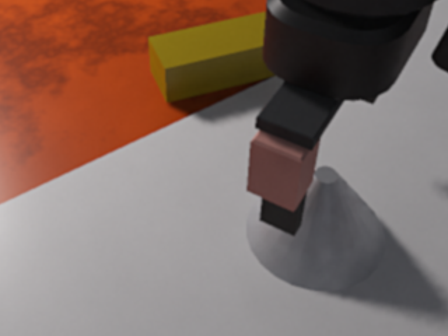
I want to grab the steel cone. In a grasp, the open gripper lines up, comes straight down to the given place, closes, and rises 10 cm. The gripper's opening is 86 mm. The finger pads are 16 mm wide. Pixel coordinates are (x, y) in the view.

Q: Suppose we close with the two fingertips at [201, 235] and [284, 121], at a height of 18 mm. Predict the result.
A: The fingers miss it, and close on air.
